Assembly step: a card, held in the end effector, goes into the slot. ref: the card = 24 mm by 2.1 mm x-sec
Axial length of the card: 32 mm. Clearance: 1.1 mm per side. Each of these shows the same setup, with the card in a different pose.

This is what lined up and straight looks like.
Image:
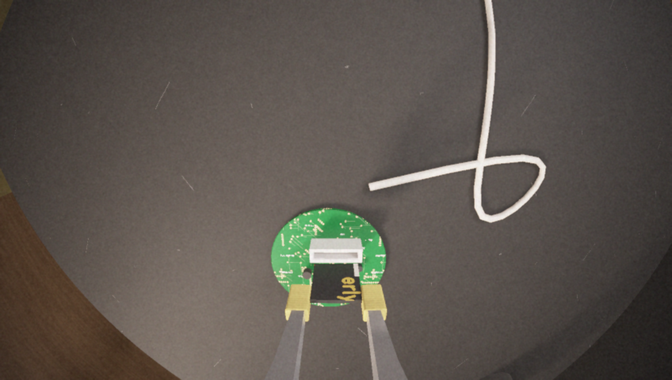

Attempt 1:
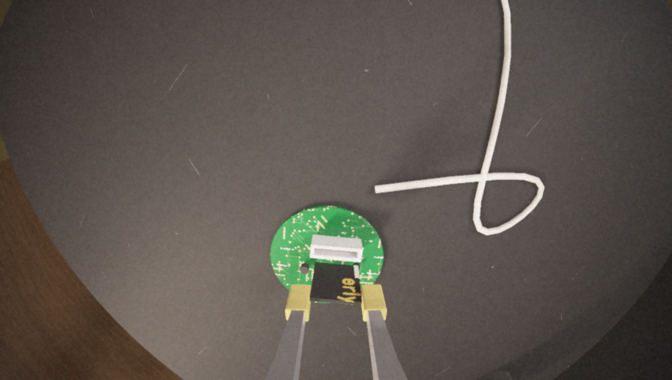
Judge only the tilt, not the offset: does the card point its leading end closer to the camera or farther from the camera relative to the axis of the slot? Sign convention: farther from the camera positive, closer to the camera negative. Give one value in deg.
0.0
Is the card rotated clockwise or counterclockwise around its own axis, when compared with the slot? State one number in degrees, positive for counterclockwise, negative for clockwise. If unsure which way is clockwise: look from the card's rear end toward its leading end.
0.0
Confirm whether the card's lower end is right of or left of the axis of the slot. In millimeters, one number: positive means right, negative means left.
0.0
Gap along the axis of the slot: 13.2 mm

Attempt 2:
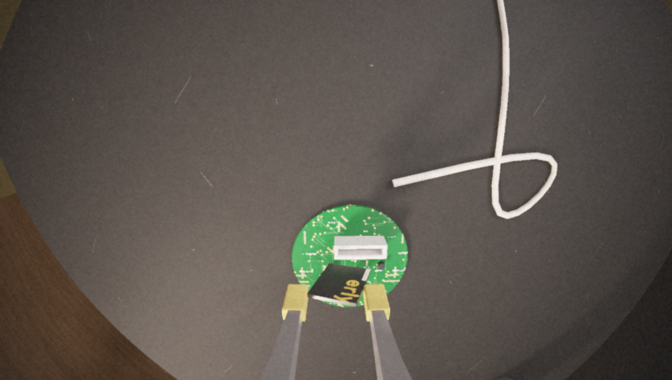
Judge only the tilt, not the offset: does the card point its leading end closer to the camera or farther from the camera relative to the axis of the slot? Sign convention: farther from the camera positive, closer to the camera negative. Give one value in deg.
3.0
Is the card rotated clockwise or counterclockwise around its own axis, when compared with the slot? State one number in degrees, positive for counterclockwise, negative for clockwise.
0.0
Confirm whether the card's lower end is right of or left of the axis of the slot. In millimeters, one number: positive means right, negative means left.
-7.4
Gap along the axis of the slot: 10.2 mm

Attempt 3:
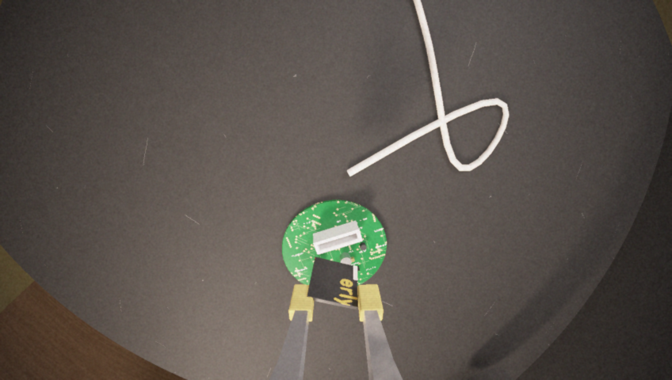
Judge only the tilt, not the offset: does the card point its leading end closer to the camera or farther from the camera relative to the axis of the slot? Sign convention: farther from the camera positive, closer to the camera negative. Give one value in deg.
-2.0
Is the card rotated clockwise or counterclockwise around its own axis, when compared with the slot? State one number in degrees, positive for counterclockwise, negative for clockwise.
-30.8
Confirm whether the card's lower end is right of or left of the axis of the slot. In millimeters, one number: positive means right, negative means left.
-3.4
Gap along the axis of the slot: 28.5 mm

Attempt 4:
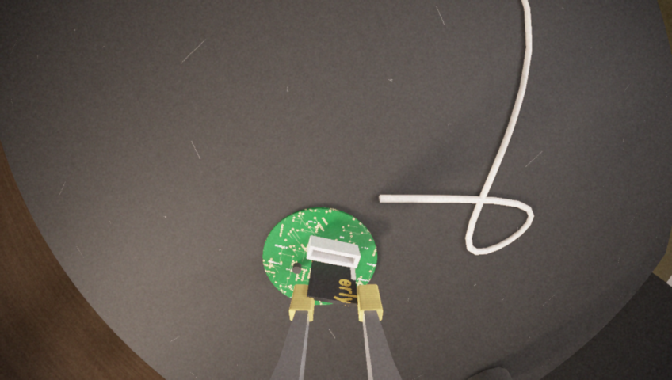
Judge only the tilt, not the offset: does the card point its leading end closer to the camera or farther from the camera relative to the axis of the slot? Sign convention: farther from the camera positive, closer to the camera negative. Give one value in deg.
1.2
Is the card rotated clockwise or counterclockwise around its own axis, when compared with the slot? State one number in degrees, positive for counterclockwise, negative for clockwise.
3.1
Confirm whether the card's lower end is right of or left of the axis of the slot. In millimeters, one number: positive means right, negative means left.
-0.7
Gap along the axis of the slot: 11.2 mm

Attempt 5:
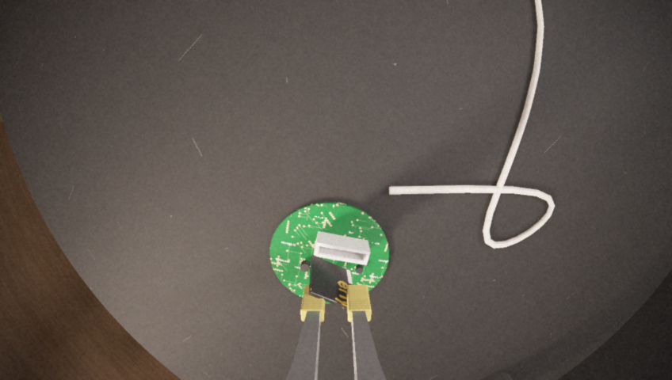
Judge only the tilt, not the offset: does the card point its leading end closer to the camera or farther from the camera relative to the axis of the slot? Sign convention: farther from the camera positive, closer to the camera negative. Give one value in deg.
-0.8
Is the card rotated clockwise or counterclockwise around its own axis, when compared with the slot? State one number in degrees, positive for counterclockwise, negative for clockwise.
-18.1
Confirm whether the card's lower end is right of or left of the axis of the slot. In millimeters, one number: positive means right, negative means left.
-6.3
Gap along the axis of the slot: 5.1 mm

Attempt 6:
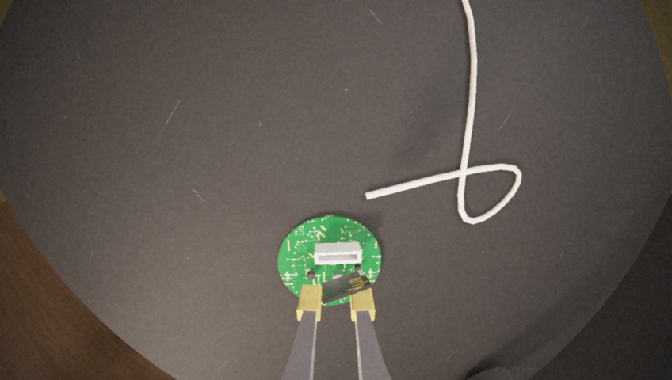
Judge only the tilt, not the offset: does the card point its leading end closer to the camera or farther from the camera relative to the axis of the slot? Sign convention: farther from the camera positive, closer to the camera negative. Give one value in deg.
20.1
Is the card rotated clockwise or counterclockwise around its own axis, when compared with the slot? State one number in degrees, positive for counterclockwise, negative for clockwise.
17.5
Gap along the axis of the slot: 28.1 mm

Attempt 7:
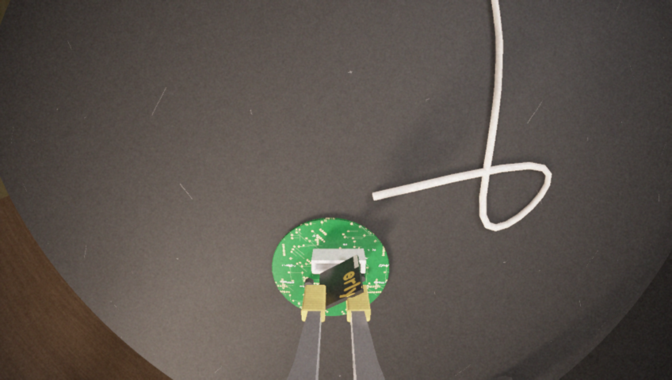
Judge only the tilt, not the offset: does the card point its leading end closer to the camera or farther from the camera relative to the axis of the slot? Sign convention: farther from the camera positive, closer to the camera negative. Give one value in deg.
0.0
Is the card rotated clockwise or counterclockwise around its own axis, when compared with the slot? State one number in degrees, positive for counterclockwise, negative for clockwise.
31.5
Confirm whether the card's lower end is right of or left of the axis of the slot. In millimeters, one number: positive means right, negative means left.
0.3
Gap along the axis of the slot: 4.0 mm
